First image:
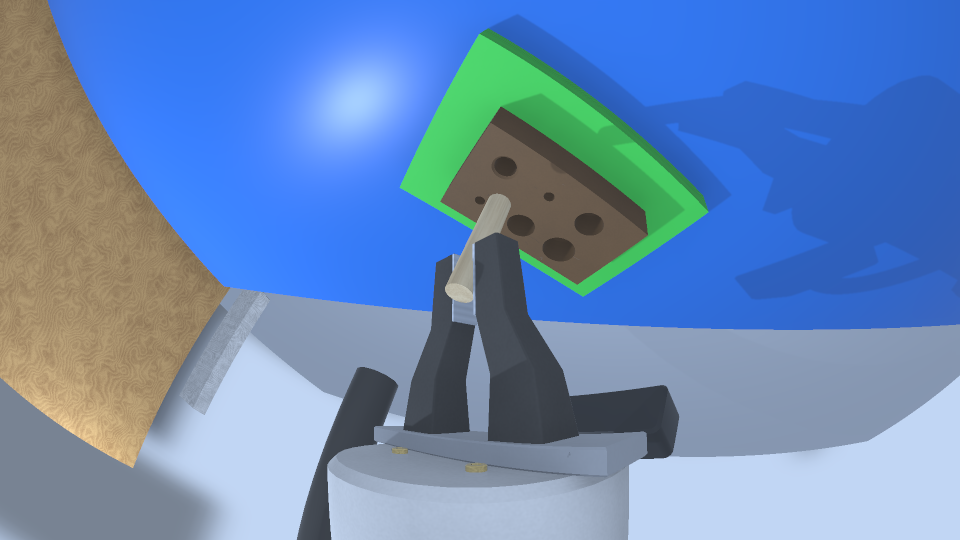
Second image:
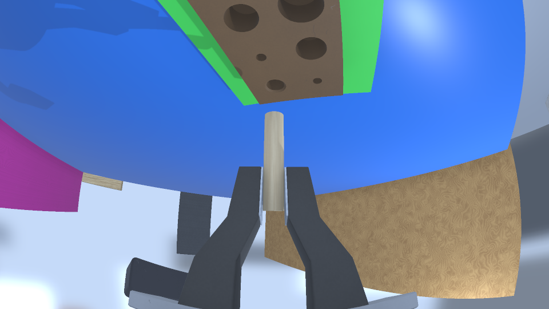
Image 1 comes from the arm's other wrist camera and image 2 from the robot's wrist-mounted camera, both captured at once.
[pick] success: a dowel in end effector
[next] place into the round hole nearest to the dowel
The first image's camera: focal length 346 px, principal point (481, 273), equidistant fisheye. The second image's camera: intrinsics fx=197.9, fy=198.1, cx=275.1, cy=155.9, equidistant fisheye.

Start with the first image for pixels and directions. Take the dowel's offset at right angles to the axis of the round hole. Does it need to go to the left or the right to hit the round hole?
left
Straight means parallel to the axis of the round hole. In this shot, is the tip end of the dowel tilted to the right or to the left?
It's tilted to the right.
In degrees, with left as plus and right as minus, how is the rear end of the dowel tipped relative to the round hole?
+2°
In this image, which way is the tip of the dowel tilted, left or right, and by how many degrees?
Right, 2 degrees
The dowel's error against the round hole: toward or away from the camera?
Away
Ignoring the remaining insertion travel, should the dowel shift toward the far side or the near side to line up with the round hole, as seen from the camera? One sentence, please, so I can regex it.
It should shift toward the near side.
